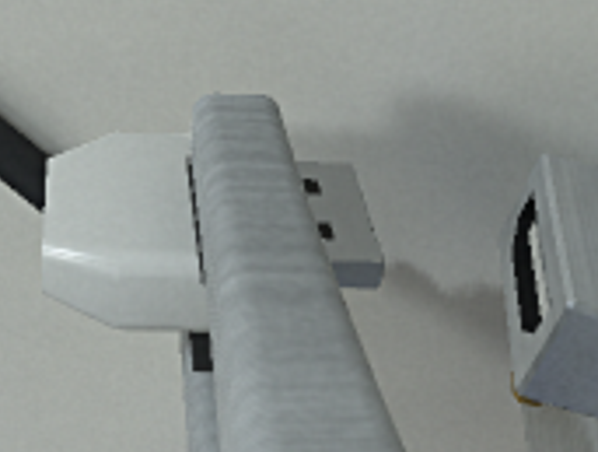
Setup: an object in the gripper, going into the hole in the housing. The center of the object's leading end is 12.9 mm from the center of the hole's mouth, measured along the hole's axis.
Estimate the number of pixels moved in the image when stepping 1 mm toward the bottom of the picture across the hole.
12.3
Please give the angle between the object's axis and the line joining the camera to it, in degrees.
76°
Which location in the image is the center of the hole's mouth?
x=528, y=266
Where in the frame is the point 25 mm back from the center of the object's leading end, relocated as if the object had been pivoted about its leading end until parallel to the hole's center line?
x=82, y=151
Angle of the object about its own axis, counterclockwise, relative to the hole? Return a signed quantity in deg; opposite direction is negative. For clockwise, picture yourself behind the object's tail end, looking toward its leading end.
3
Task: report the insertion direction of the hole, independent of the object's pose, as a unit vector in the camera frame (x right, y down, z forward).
[0.96, 0.27, -0.07]
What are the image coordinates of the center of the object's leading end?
x=364, y=230
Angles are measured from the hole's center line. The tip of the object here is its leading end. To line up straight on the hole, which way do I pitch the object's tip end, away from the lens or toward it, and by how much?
Toward the lens, 5°
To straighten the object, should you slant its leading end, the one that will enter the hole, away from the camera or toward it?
toward
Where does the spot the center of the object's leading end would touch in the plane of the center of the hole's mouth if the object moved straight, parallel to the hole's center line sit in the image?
x=514, y=273
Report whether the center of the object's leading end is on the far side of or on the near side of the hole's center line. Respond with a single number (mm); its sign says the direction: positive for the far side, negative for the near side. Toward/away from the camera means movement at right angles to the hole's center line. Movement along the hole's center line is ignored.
3
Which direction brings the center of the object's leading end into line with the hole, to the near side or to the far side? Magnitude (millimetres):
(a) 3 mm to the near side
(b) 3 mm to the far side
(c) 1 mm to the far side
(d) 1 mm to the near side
a
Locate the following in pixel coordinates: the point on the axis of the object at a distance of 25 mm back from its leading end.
x=70, y=224
